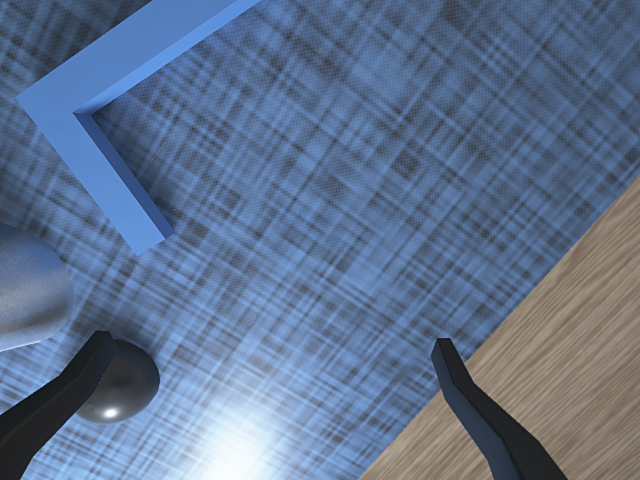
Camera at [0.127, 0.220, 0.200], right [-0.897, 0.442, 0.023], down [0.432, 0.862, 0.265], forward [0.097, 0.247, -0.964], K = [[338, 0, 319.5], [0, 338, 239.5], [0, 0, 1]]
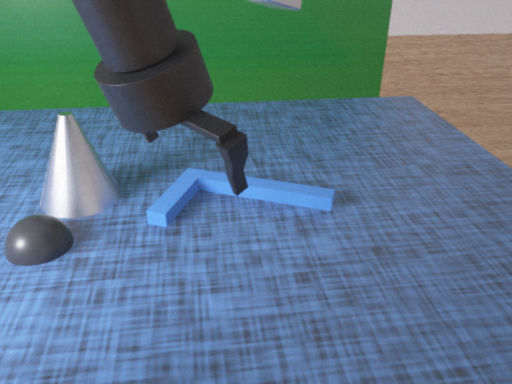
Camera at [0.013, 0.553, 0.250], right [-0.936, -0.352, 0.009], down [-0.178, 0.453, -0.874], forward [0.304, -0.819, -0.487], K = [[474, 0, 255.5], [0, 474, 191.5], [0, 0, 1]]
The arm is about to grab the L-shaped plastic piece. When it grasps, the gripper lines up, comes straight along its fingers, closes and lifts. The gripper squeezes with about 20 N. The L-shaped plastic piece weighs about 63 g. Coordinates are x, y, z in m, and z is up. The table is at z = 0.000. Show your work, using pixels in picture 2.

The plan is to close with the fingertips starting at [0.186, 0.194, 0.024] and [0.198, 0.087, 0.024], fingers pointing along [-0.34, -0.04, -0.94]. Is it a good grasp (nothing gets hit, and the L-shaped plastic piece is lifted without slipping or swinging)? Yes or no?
Open fingertips: [217, 196] and [246, 151]
Their height above the table: 0.024 m
Way in: clear.
Between the pads: nothing. They close 0.008 m short of it.
Answer: No
